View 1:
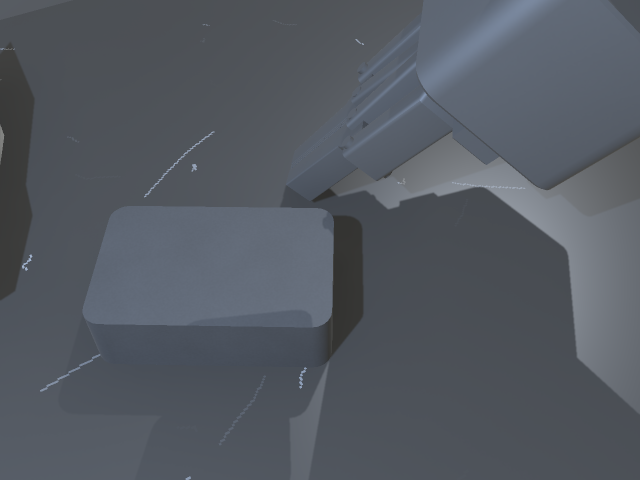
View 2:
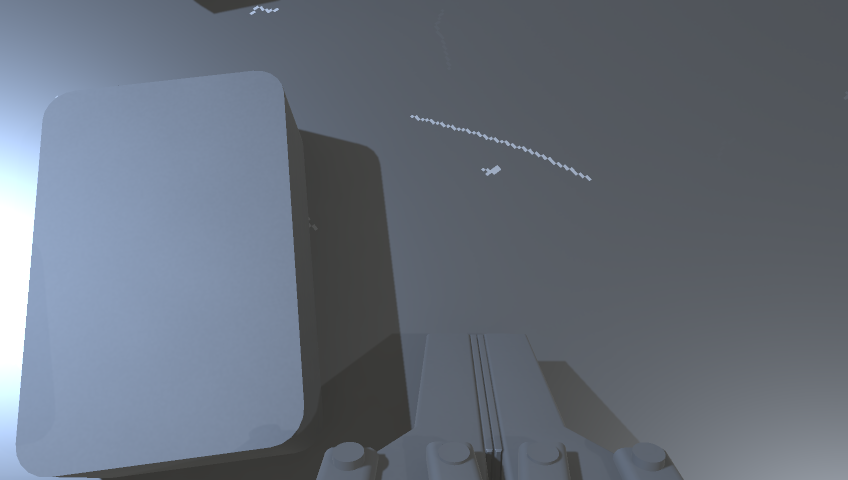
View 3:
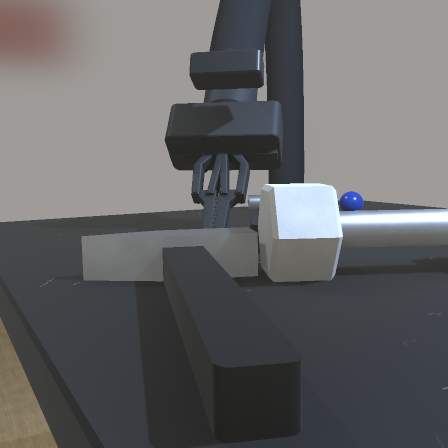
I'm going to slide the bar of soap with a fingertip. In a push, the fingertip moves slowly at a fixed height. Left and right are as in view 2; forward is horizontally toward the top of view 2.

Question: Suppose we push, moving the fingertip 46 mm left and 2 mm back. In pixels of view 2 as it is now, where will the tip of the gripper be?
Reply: [253, 371]

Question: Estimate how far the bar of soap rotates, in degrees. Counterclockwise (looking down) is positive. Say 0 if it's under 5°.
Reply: -24

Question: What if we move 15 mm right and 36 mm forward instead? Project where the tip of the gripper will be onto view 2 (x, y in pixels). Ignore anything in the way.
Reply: [537, 201]

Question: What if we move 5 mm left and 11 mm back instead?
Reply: [450, 417]
